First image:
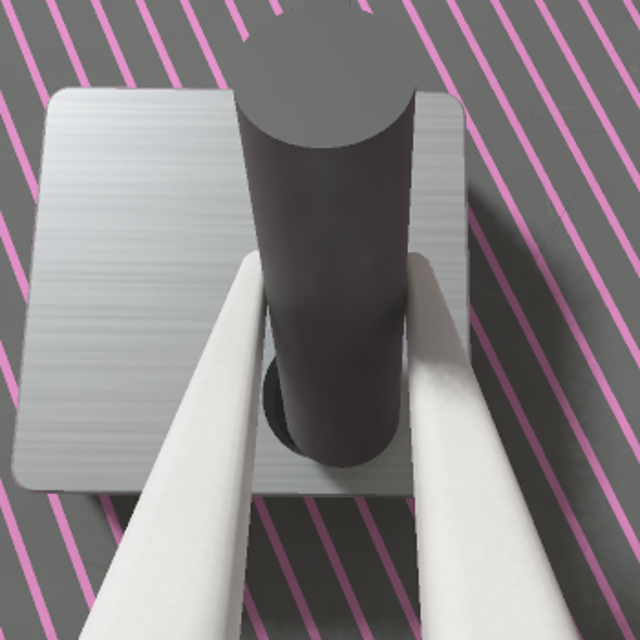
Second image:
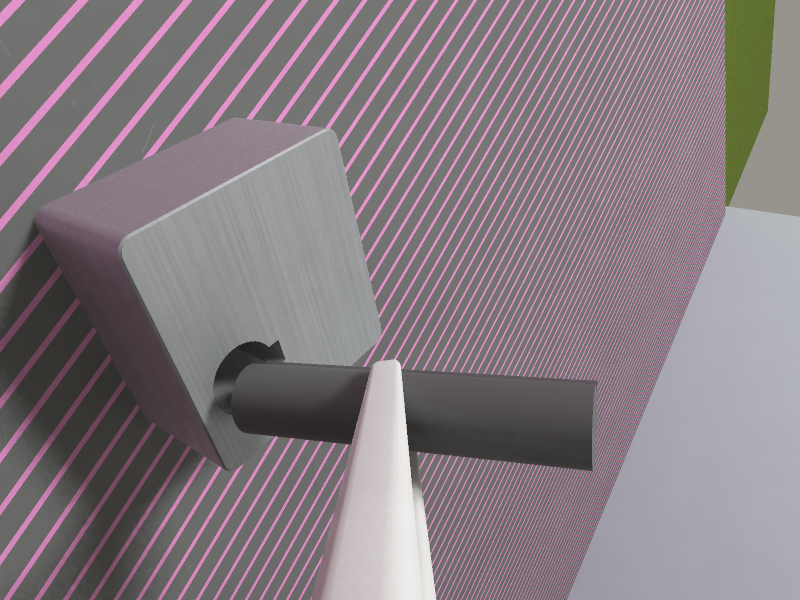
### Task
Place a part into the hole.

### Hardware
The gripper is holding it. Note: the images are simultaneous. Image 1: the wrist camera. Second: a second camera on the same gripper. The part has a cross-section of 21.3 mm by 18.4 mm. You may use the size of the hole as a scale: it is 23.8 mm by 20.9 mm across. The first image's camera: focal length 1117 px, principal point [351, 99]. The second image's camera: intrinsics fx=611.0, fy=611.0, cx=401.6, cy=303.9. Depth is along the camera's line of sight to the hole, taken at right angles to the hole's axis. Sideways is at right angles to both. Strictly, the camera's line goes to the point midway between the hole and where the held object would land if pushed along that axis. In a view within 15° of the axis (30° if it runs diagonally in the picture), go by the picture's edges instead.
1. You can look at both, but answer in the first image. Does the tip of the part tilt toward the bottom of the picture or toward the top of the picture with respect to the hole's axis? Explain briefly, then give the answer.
Tip at [342, 411]
50 mm back along its center line: [334, 256]
If it were straight, that would be at [345, 399]
The difference has a component of 145.8 px toward the top of the picture
At about 8.33 px/mm, that's 145.8 / 8.33 = 17.5 mm
Its tail end leans asin(17.5 / 50) = 20° that way, so its tip points toward the bottom of the picture
Answer: Down
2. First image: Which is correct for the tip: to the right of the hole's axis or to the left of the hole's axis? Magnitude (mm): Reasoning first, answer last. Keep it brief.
Tip at [342, 411], hole at [325, 394]
Gap along the axis ≈ 4.5 mm
Pushed straight in, it lands at [342, 411]
Its miss has a component of 17.4 px to the right
Scale that way ≈ 6.05 px/mm
Offset = 17.4 / 6.05 = 2.9 mm
Answer: 2.9 mm right
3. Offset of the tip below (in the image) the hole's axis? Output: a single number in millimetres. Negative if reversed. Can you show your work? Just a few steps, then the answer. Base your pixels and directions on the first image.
Tip at [342, 411], hole at [325, 394]
Gap along the axis ≈ 4.5 mm
Pushed straight in, it lands at [342, 411]
Its miss has a component of 17.5 px toward the bottom of the picture
Scale that way ≈ 6.27 px/mm
Offset = 17.5 / 6.27 = 2.8 mm
Answer: 2.8
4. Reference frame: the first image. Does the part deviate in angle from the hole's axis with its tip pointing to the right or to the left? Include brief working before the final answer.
Tip at [342, 411]
50 mm back along its center line: [334, 256]
If it were straight, that would be at [345, 399]
The difference has a component of 12.0 px to the left
At about 8.2 px/mm, that's 12.0 / 8.2 = 1.5 mm
Its tail end leans asin(1.5 / 50) = 2° that way, so its tip points to the right
Answer: Right
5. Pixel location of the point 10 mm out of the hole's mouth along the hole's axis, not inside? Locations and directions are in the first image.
[324, 391]
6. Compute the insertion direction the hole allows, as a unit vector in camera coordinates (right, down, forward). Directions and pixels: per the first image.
[-0.01, 0.29, 0.96]
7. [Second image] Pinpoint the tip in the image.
[252, 398]
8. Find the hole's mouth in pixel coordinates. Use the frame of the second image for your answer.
[246, 378]
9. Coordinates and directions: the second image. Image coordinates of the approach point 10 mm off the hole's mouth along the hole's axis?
[270, 390]
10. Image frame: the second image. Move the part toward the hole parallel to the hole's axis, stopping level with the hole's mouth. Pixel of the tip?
[241, 392]
